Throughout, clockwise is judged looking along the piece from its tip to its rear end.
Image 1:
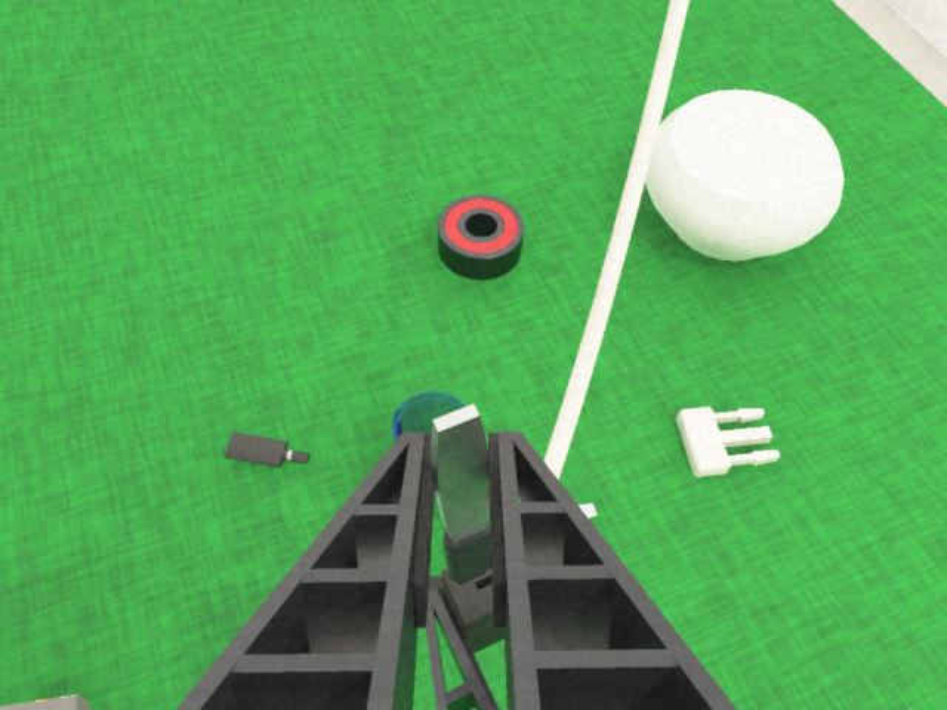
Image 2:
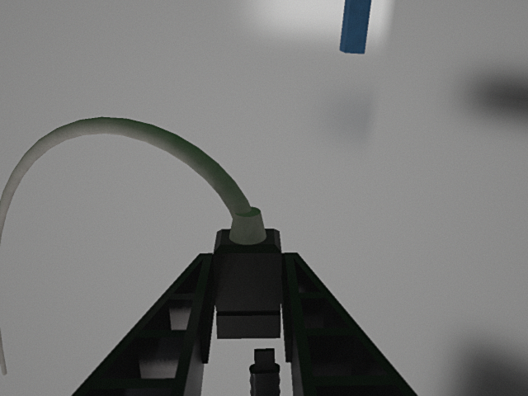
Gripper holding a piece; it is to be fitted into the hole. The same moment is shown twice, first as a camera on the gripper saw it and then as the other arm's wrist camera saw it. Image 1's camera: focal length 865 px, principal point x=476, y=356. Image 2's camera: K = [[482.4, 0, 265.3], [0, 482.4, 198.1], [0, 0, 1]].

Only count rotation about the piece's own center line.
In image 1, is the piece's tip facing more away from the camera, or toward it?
Away

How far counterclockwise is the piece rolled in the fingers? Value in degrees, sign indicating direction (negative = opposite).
-22.8
